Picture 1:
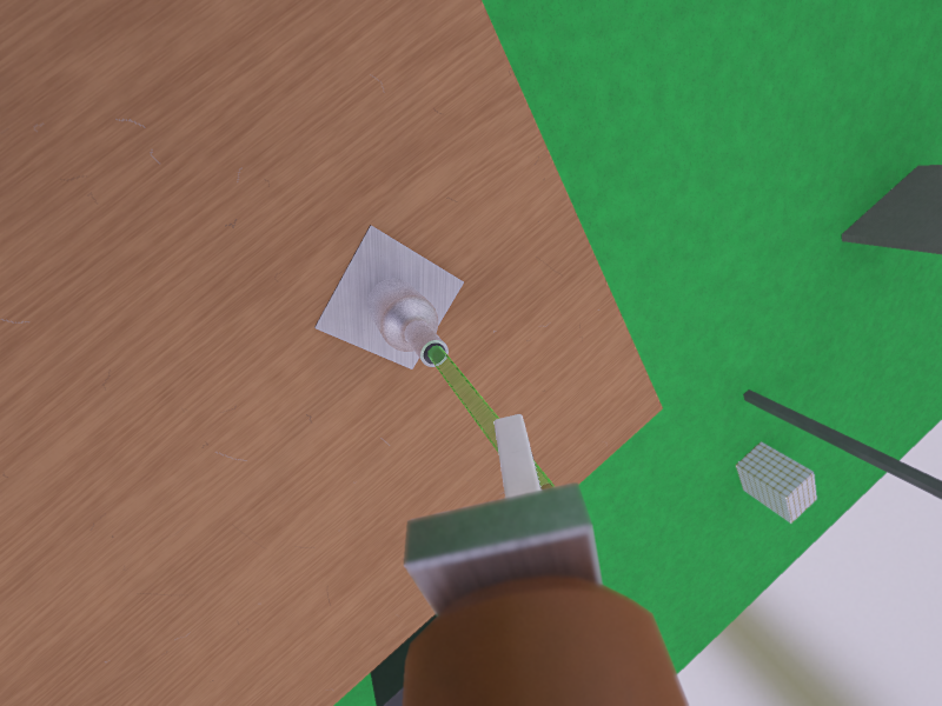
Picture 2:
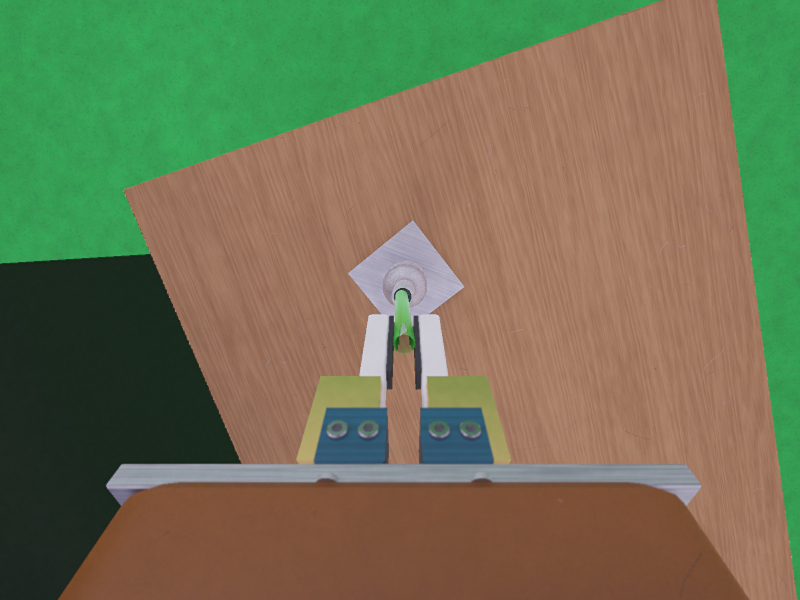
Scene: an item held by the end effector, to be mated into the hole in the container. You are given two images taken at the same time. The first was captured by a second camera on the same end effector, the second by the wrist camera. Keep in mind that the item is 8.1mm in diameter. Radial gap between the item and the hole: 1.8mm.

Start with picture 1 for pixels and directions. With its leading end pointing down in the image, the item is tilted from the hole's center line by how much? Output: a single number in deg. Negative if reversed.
-3

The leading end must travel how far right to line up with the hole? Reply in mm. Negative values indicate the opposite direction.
-0.2

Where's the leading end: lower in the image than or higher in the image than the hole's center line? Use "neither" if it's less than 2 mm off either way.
neither
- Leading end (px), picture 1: (435, 352)
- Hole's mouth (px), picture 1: (434, 353)
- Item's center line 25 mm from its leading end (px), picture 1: (453, 376)
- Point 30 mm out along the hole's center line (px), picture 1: (456, 379)
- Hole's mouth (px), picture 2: (402, 296)
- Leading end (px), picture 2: (401, 296)
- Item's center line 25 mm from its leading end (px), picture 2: (402, 303)
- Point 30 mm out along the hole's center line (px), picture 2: (400, 305)
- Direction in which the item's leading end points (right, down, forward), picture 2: [-0.02, -0.19, 0.98]
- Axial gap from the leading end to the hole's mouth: 0.9 mm
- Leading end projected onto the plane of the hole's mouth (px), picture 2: (401, 296)
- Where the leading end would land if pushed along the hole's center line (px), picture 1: (434, 352)
